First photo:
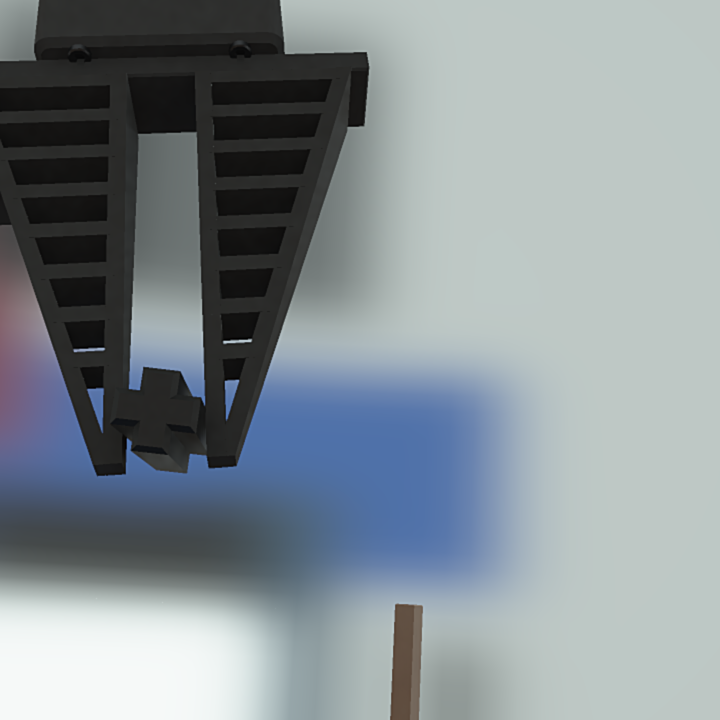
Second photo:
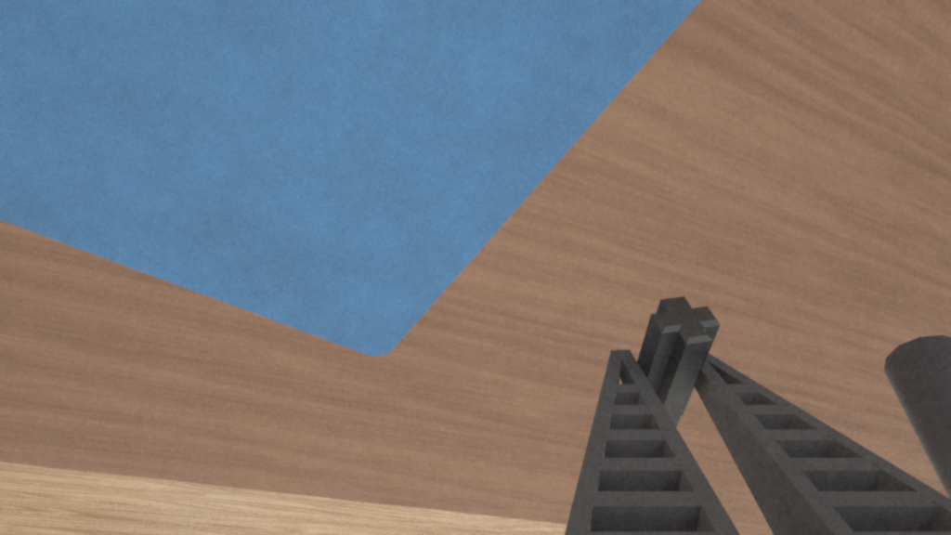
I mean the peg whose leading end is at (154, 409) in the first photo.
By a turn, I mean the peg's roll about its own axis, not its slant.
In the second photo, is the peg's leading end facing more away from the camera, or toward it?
away

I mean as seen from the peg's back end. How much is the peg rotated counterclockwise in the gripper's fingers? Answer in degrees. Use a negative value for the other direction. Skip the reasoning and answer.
10
